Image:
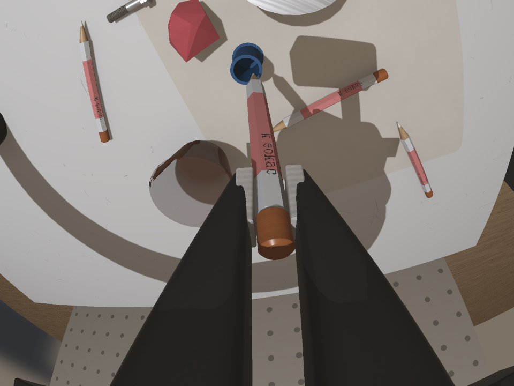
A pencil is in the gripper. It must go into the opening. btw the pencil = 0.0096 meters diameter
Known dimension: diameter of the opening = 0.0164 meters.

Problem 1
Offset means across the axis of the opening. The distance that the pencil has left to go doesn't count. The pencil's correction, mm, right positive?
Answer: -4.6 mm
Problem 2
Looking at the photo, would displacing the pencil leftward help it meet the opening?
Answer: Yes
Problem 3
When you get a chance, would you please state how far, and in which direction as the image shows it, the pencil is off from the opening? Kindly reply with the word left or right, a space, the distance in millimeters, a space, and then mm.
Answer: right 4.6 mm
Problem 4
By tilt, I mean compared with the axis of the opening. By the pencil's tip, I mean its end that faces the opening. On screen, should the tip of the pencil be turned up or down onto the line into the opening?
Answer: down
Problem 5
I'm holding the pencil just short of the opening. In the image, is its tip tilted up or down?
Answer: Up
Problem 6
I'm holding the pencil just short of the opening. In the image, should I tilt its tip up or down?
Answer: Down
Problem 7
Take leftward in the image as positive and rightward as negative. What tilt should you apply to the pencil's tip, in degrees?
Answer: -3°
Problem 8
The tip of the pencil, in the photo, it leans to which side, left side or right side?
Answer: left
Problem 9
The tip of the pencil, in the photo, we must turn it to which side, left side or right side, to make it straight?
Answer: right
